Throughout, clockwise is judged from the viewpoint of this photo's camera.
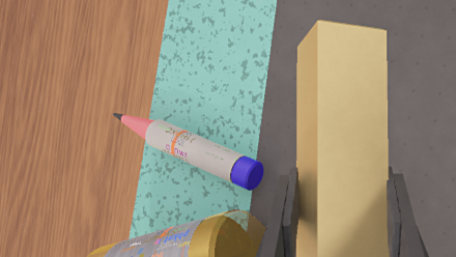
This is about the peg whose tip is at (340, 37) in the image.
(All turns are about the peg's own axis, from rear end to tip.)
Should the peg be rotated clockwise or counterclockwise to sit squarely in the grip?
counterclockwise
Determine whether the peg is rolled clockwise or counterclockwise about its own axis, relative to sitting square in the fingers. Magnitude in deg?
clockwise, 20 deg
